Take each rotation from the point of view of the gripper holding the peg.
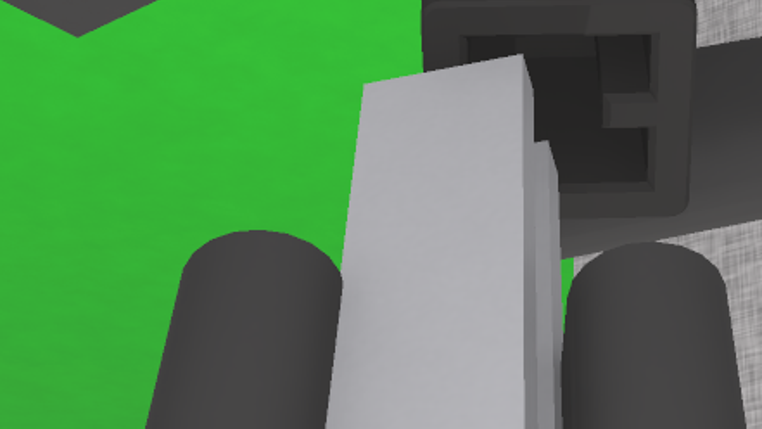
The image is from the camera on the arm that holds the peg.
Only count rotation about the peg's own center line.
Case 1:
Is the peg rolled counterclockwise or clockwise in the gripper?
Counterclockwise
